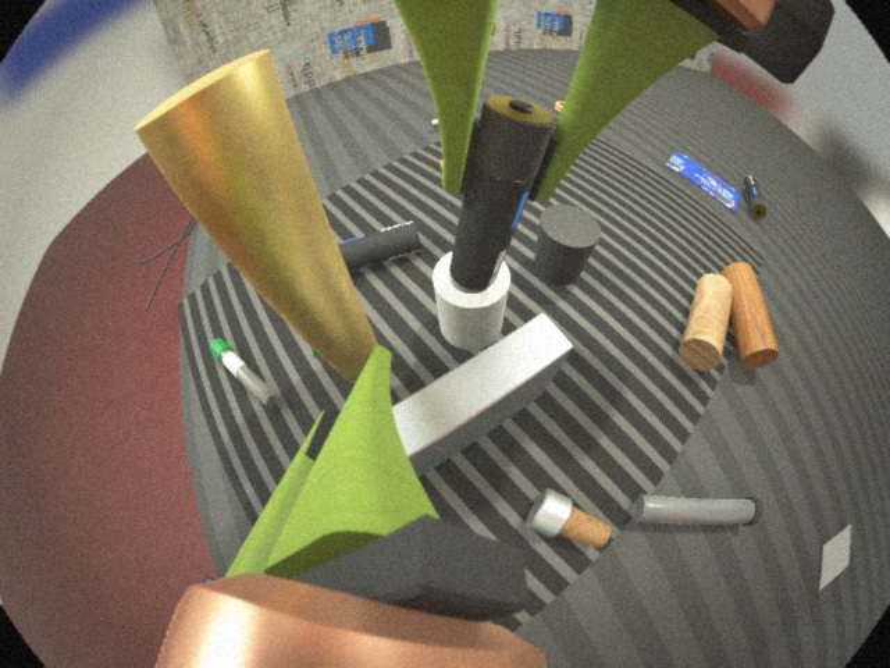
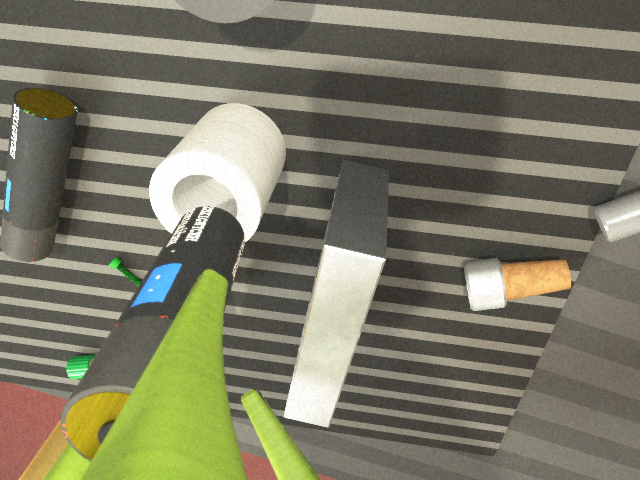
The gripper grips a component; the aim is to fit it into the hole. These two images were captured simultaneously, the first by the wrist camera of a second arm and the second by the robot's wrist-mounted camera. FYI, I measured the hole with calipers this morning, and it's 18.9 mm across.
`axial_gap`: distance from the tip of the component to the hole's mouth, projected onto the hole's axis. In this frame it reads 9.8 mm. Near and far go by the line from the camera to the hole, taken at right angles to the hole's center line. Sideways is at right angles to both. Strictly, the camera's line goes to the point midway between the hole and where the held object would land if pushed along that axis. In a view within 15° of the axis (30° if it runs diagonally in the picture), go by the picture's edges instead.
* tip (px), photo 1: (473, 271)
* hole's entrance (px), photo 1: (471, 275)
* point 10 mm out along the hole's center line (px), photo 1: (471, 259)
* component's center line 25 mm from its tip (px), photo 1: (487, 222)
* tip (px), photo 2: (211, 237)
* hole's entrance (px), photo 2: (204, 204)
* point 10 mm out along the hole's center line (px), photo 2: (192, 223)
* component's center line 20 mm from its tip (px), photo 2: (193, 276)
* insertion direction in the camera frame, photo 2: [0.13, -0.56, 0.82]
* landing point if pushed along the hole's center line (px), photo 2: (221, 217)
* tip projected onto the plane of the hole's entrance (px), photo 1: (472, 287)
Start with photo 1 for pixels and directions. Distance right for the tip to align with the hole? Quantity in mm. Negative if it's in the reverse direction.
-0.5
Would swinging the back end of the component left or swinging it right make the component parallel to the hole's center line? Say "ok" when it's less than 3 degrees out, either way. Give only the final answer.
left
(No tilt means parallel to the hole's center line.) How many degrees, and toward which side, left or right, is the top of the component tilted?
10 degrees, right
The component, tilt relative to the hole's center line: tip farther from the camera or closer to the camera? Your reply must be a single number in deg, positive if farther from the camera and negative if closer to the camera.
-1
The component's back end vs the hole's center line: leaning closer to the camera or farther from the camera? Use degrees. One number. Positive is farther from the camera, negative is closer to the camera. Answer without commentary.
1
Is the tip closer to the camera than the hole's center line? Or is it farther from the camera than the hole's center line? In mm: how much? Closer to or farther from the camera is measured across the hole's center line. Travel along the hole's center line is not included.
5.9 mm closer
